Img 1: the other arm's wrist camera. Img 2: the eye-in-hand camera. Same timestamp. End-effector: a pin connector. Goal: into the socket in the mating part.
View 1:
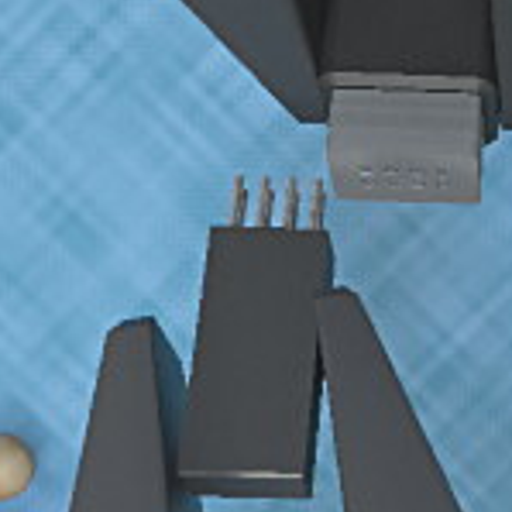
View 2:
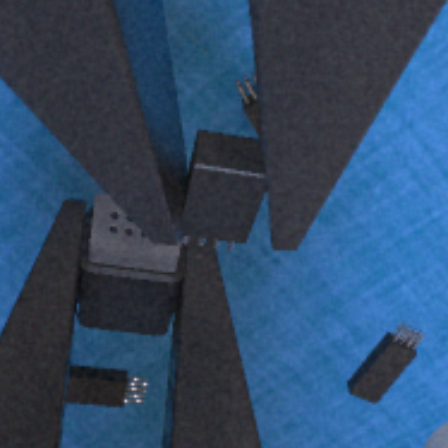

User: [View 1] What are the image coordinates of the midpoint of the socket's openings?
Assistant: [404, 178]
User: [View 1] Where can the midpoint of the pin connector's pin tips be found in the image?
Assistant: [280, 185]
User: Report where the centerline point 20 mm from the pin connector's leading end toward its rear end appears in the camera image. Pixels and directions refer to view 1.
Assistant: [259, 369]
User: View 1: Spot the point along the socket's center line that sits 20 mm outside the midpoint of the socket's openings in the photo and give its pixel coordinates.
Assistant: [390, 358]
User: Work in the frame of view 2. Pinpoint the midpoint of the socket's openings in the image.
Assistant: [137, 225]
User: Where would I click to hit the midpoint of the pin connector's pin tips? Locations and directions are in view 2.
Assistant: [208, 237]
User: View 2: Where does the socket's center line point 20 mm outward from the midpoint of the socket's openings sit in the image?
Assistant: [145, 173]
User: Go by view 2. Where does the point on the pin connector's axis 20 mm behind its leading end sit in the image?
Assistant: [224, 187]
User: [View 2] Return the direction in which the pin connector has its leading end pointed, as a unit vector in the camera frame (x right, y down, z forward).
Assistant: [-0.29, 0.27, 0.92]
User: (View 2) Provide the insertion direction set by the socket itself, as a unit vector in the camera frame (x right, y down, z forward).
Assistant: [-0.29, 0.27, 0.92]
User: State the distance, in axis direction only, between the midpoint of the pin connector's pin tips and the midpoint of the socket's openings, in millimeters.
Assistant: 2 mm
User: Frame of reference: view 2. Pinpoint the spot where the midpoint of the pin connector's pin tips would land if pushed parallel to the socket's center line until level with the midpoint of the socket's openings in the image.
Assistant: [207, 242]
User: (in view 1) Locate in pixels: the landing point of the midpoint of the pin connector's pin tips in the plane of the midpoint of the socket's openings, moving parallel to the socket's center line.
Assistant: [283, 166]
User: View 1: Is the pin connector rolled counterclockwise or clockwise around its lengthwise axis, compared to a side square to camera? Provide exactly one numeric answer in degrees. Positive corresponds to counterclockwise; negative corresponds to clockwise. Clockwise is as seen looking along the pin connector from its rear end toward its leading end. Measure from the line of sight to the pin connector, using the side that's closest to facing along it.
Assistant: 11
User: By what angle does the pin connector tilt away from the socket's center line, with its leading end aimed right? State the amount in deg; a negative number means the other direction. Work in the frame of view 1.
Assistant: 0
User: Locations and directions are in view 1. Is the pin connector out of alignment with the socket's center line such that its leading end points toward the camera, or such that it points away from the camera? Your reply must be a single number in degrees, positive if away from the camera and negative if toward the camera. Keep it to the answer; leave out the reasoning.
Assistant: 0
